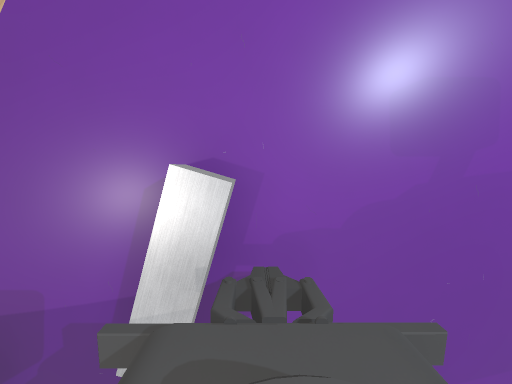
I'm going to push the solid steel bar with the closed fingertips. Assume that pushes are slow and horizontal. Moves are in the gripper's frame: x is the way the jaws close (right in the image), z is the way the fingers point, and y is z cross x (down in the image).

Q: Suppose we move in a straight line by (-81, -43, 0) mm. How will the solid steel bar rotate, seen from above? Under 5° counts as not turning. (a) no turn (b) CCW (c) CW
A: b

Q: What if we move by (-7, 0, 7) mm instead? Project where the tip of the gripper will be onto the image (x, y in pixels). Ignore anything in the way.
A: (254, 270)

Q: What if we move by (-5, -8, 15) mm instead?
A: (257, 254)

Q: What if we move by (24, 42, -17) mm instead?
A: (307, 360)
